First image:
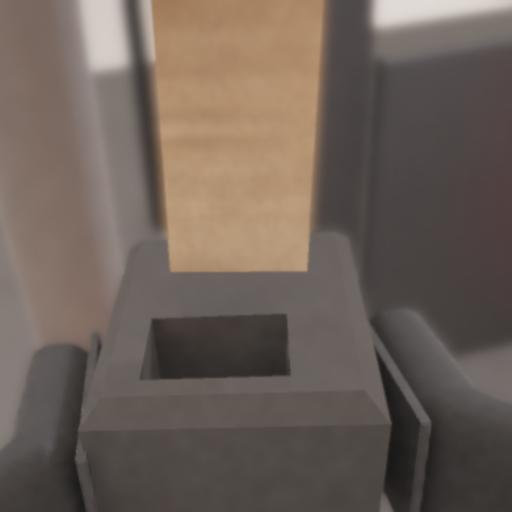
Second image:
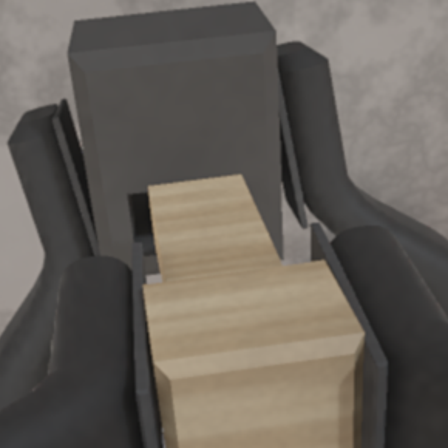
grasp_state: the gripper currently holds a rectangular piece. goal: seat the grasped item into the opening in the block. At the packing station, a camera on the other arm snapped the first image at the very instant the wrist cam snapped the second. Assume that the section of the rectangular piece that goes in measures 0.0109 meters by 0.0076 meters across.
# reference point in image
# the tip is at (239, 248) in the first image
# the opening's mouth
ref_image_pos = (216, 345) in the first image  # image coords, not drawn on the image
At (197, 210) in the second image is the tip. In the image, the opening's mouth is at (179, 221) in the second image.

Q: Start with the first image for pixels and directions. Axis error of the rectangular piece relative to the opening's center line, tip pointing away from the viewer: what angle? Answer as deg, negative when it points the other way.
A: 0

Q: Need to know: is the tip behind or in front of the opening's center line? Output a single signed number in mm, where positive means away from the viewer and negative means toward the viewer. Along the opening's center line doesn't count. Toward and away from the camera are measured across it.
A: 4.2

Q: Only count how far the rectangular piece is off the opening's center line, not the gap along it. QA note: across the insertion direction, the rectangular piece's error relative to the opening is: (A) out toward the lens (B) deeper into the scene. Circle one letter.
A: B

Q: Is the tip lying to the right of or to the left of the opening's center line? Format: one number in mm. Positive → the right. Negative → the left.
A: 2.5

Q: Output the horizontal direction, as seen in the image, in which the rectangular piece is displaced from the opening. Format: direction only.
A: right

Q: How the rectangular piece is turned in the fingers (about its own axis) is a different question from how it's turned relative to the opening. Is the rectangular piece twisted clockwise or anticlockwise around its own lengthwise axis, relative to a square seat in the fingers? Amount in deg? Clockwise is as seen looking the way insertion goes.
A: 0°

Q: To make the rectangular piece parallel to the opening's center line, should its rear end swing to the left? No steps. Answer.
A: yes

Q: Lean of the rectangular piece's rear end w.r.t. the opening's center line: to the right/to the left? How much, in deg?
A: right, 2°
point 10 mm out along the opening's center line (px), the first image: (207, 239)
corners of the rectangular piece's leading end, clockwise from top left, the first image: (178, 228), (301, 227), (306, 271), (170, 271)
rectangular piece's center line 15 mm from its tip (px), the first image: (238, 57)
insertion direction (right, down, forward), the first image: [0.08, 0.77, 0.64]
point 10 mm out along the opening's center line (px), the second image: (184, 257)
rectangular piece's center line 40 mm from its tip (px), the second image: (261, 422)
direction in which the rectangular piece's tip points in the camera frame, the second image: [-0.12, -0.51, 0.85]
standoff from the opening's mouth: 6.8 mm
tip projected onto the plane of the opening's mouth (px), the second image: (193, 187)
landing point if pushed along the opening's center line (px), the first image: (242, 316)

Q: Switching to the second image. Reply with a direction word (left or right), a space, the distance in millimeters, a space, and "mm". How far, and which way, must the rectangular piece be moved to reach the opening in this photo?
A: left 2.5 mm
